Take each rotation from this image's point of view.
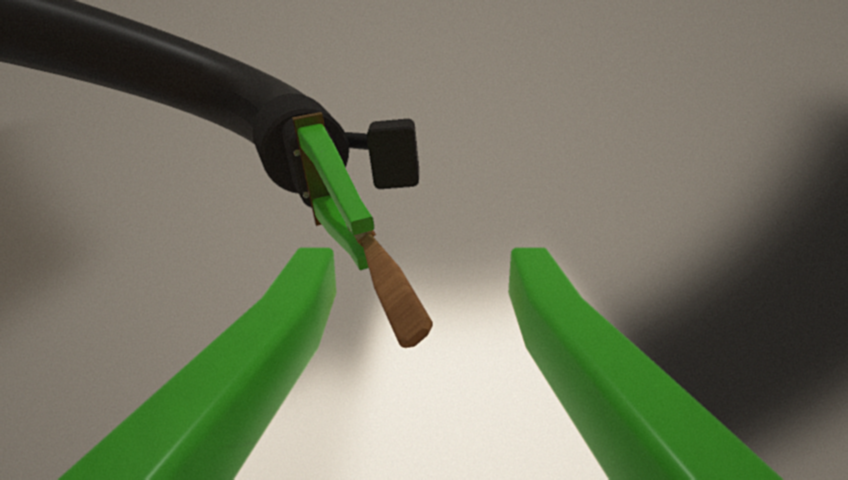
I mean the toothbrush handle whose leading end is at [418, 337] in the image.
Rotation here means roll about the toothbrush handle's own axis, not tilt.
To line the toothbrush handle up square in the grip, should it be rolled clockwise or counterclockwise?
clockwise
